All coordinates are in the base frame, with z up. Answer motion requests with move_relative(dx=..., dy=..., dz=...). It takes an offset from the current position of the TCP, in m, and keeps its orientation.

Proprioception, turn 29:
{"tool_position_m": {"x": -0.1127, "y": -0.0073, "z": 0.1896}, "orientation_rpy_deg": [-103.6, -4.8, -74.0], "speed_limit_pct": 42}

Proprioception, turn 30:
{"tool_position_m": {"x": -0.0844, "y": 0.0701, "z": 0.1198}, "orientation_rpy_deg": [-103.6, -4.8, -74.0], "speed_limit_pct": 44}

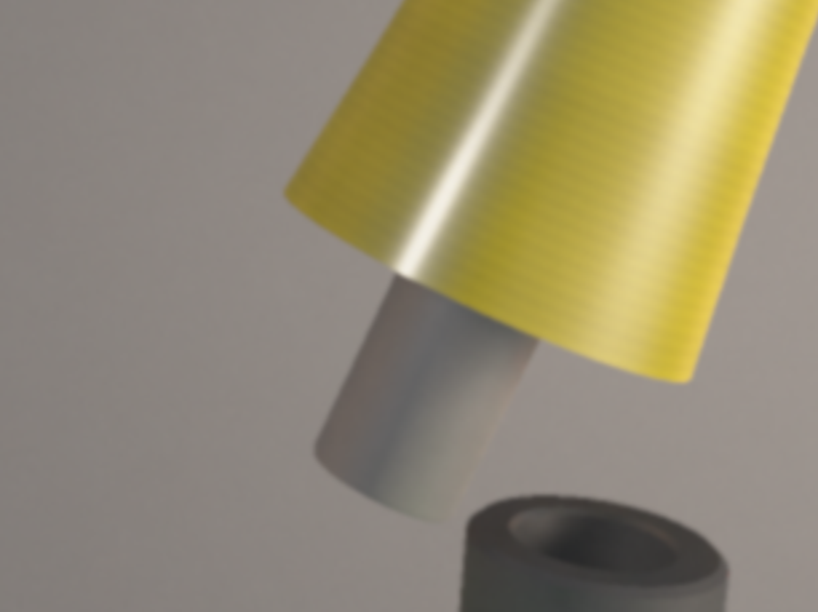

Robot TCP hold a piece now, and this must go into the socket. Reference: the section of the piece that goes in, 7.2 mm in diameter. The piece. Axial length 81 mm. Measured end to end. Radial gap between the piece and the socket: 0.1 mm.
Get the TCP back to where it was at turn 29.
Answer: move_relative(dx=-0.0283, dy=-0.0774, dz=0.0698)

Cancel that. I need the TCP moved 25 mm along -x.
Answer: move_relative(dx=-0.0250, dy=0.0000, dz=0.0000)
